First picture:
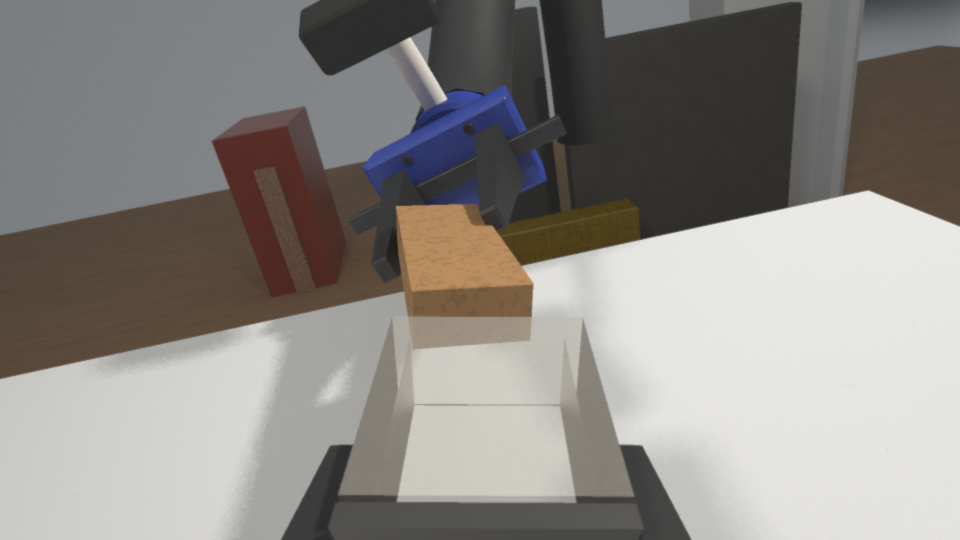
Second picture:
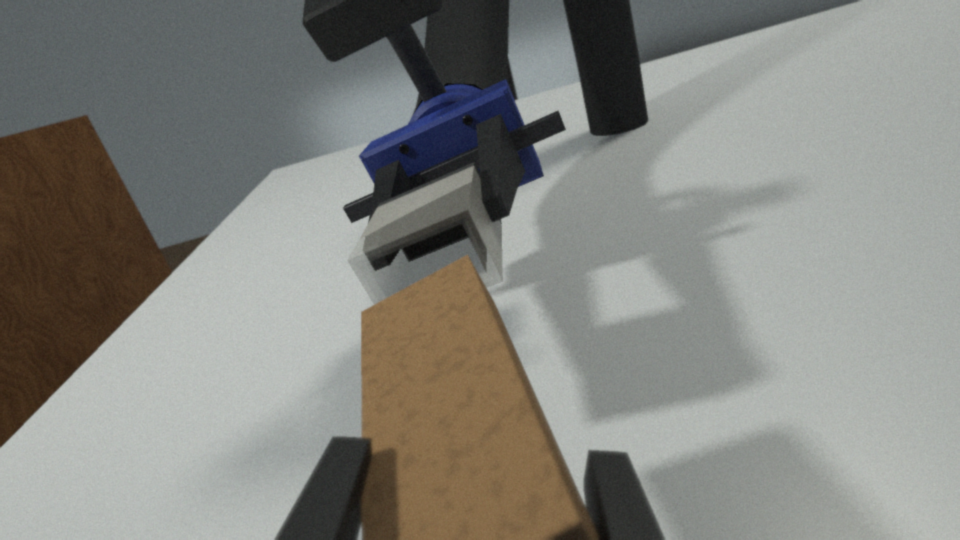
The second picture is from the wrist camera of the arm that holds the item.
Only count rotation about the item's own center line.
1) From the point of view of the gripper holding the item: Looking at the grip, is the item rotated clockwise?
No
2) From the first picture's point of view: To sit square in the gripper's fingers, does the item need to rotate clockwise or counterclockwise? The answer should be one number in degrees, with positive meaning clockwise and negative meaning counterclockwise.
-29
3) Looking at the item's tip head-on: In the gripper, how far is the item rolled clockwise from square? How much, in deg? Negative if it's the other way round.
29
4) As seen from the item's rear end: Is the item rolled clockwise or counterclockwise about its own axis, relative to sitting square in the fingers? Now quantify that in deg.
Counterclockwise, 29°
